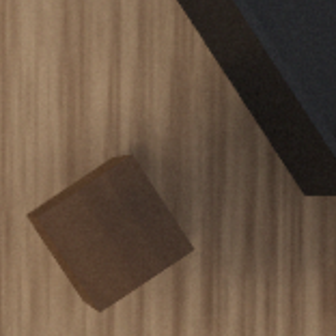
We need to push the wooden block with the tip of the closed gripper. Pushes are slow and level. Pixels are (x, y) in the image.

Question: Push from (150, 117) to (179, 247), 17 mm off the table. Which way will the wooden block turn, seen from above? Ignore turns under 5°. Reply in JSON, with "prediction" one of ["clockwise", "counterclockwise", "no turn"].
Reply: {"prediction": "clockwise"}
